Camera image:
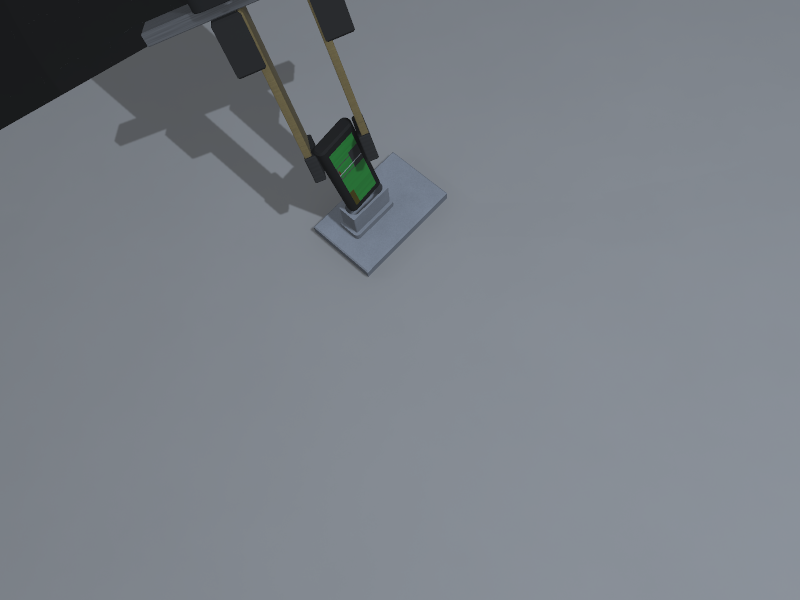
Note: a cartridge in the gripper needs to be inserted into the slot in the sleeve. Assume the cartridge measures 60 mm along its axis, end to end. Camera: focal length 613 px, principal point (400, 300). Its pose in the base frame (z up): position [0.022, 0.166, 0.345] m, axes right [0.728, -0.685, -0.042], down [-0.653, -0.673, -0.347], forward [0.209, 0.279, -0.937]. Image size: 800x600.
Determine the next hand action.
Tilt the cartridge's top 10 degrees right and 2 degrees closer to the camera, pivoting on its leading end. Then slide it straight in.
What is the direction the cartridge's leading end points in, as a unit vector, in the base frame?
[0.13, -0.12, -0.98]
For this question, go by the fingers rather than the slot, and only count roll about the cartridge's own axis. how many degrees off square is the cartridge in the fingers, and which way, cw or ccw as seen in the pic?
30° ccw
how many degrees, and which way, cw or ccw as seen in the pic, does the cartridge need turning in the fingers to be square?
30° cw
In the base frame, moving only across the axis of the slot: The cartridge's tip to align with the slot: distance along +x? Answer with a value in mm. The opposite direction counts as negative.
-1
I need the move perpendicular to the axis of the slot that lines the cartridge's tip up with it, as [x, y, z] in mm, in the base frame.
[-0.6, -0.4, 0.0]
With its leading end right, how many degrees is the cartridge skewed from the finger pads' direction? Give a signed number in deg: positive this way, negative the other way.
+2
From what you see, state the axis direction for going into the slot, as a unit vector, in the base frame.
[0.00, 0.00, -1.00]
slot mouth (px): (363, 197)
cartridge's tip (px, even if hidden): (364, 195)
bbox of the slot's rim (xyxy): [345, 180, 382, 214]
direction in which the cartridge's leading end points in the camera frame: [0.22, 0.34, 0.92]
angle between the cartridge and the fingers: 25 degrees
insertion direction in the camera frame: [0.04, 0.35, 0.94]
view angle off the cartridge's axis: 34 degrees
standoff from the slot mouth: 2 mm
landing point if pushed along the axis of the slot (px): (364, 196)
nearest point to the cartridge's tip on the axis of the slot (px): (363, 196)
